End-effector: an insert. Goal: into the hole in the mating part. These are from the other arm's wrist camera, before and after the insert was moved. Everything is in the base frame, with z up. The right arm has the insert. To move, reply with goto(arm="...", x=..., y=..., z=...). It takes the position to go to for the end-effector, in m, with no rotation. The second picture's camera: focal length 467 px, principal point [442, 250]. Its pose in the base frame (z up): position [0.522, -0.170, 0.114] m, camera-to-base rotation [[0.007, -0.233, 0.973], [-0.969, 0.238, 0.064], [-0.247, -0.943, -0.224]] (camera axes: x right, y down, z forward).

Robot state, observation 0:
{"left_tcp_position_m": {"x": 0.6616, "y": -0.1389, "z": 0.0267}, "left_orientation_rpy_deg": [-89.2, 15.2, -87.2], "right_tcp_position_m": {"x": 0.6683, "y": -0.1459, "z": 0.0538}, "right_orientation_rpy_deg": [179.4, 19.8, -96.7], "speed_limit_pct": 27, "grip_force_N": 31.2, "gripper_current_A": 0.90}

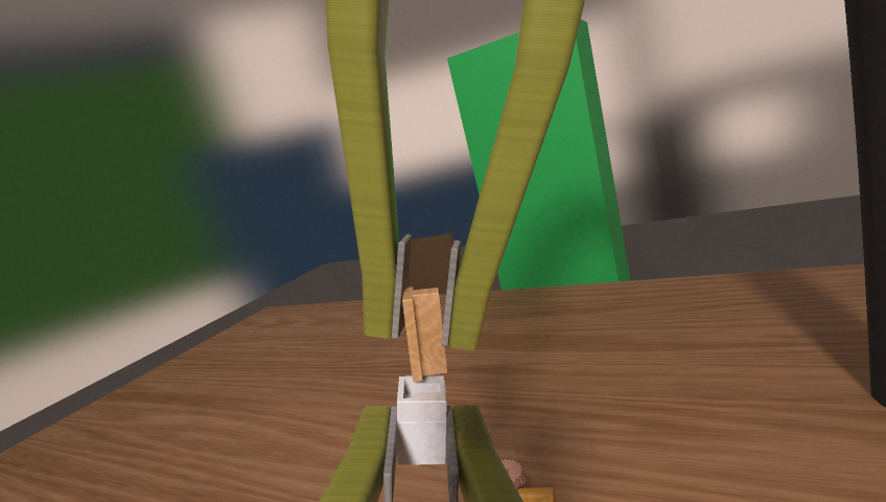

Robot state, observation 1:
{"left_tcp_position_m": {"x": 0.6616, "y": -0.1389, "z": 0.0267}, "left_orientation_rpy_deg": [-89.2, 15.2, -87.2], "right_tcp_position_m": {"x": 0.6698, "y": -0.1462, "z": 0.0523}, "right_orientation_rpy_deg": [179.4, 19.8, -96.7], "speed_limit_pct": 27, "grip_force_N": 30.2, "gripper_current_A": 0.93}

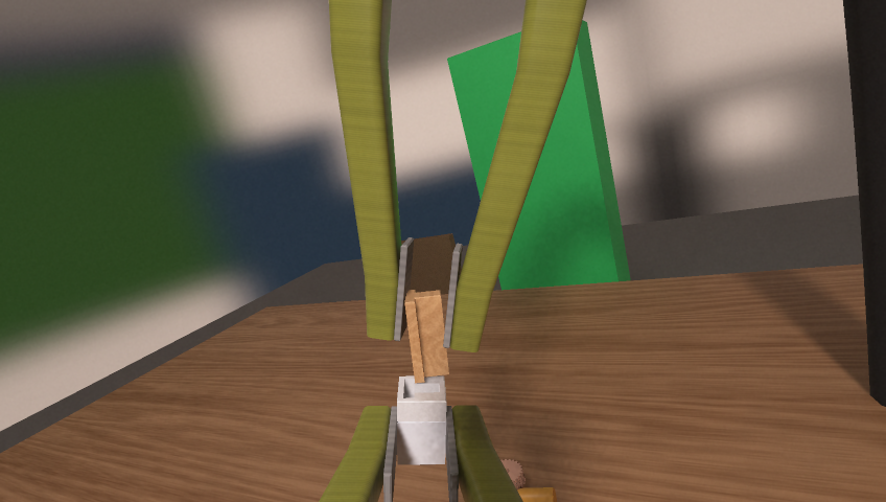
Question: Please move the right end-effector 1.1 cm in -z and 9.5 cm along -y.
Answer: goto(arm="right", x=0.6698, y=-0.2412, z=0.0413)
